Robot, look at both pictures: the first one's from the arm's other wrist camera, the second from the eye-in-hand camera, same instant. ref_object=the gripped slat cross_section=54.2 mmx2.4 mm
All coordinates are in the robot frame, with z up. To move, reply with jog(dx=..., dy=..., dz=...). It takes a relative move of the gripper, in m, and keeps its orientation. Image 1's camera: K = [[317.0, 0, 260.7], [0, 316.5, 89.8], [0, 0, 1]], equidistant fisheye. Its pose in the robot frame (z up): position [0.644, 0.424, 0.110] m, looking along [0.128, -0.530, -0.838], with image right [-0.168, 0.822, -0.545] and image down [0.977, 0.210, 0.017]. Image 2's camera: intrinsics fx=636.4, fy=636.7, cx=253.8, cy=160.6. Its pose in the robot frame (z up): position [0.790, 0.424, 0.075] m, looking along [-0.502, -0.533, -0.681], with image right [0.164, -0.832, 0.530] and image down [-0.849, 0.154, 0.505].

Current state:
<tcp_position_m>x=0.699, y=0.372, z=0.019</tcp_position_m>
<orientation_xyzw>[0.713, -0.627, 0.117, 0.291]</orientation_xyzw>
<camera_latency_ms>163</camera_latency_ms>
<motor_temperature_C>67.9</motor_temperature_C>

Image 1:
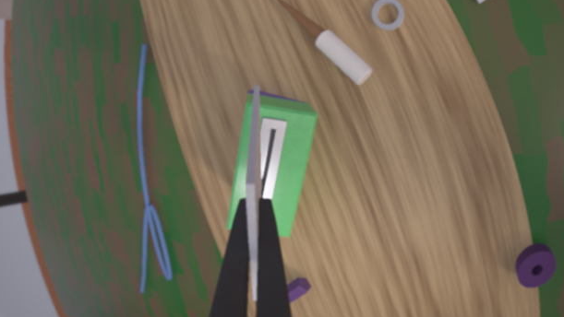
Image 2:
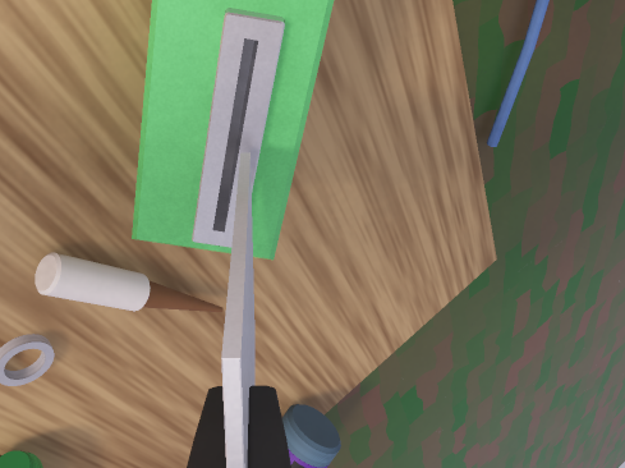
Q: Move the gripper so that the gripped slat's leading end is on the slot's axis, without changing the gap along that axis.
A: jog(dx=0.026, dy=0.007, dz=-0.005)
